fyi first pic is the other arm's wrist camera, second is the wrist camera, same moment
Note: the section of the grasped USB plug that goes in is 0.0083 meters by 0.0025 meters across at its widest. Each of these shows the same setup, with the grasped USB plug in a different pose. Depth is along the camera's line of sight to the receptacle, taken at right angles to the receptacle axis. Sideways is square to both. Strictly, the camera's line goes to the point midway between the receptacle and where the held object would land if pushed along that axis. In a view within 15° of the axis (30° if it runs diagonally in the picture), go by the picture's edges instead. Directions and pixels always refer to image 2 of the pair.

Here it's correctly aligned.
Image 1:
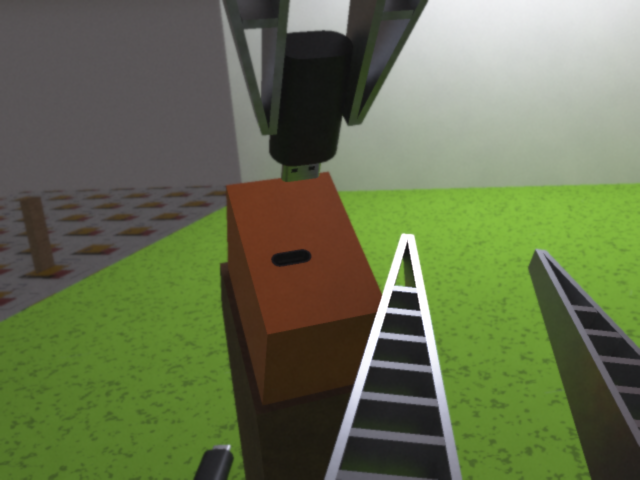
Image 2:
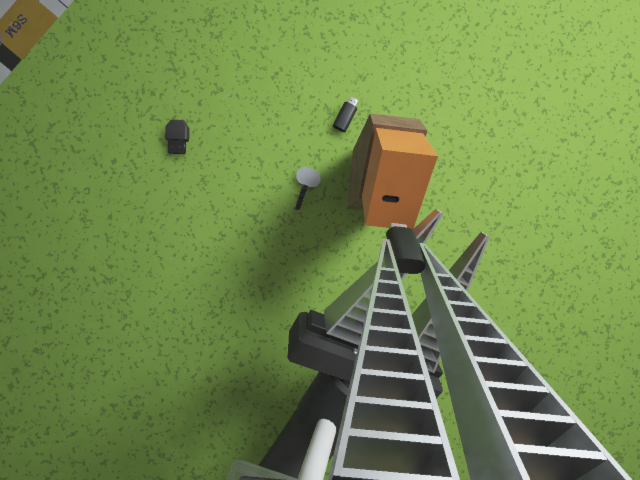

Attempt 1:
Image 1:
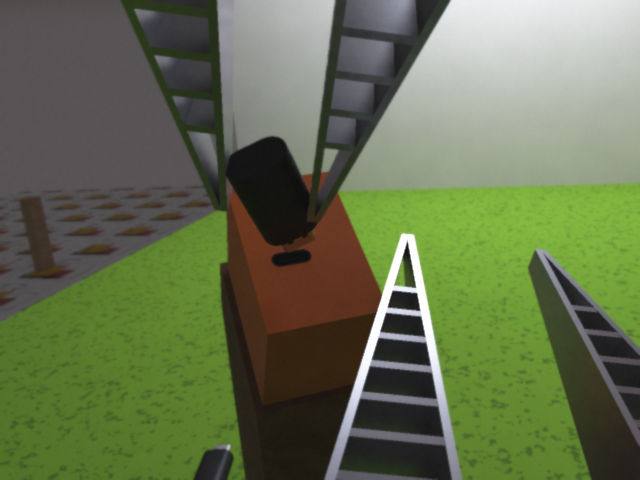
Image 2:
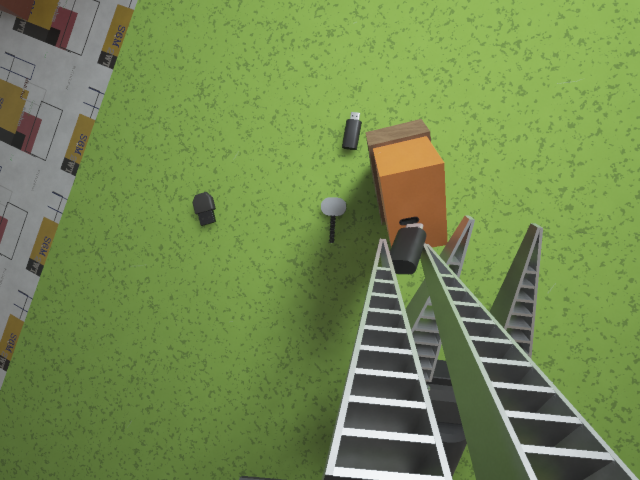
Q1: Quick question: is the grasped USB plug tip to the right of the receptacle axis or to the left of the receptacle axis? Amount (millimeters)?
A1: right, 1.9 mm

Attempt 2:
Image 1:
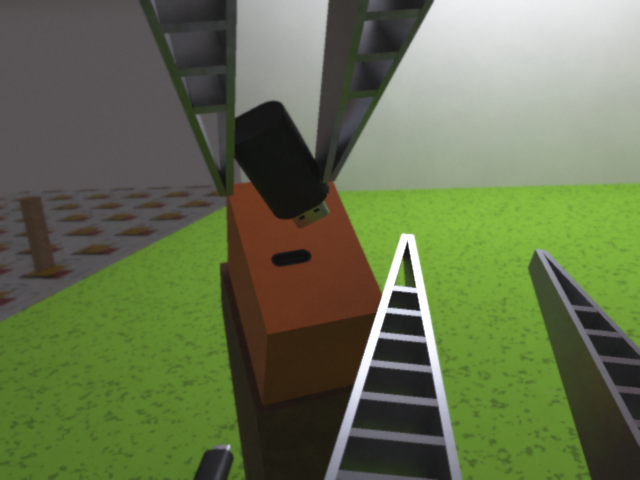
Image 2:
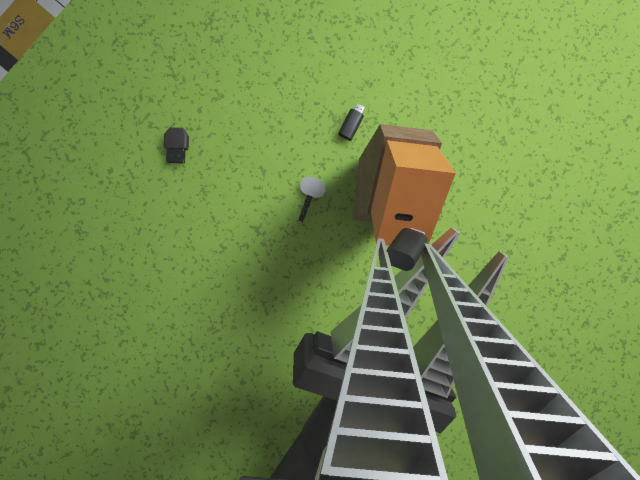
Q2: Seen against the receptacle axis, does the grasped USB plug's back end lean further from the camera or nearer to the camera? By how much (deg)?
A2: nearer, 19°
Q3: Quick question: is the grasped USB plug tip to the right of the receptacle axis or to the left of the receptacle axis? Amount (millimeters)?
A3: right, 3.9 mm
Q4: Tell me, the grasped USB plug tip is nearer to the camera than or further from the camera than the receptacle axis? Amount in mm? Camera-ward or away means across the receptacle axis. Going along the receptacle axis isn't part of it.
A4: further, 2.0 mm

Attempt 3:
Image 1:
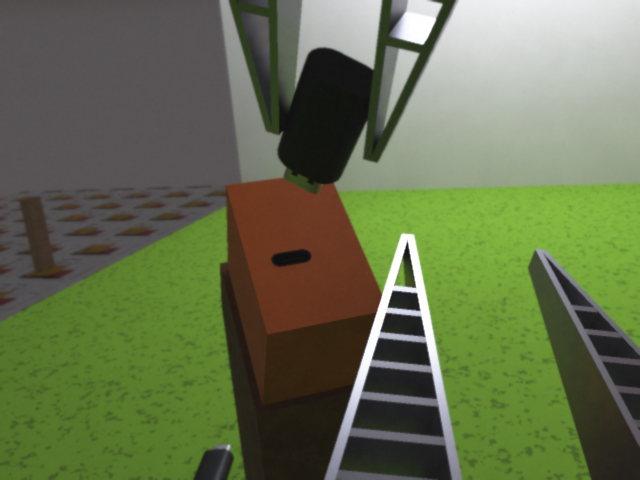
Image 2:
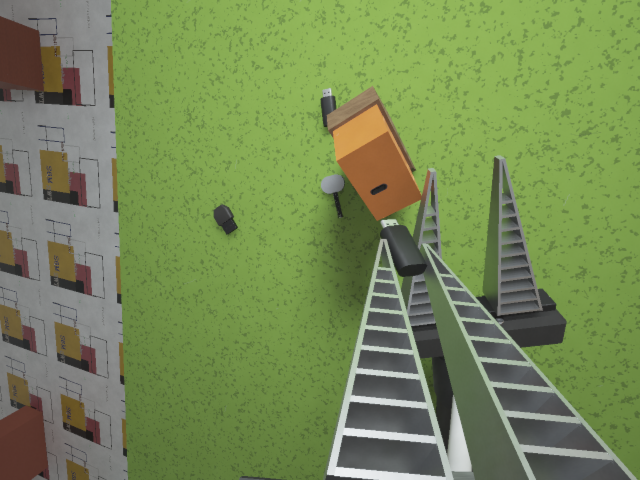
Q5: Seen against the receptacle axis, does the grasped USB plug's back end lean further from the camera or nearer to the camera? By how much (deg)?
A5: further, 8°
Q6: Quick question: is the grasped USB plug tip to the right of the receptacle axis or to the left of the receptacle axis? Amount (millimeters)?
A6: right, 0.3 mm
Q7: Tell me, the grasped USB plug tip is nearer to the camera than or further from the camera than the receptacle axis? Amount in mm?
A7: further, 1.3 mm
